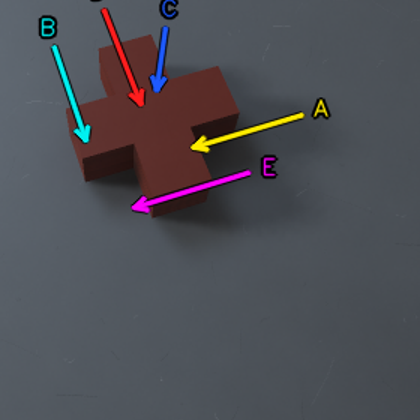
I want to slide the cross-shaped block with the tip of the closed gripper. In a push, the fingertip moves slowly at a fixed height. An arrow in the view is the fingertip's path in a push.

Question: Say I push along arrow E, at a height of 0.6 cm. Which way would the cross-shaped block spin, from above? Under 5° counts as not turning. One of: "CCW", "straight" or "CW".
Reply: CW
